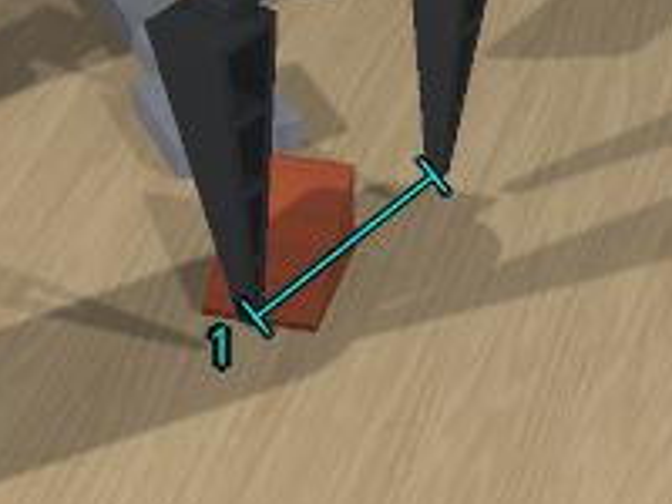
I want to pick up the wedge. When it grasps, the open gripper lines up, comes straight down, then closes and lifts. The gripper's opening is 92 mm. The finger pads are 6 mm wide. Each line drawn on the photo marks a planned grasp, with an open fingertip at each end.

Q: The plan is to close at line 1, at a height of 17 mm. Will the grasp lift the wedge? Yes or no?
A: No
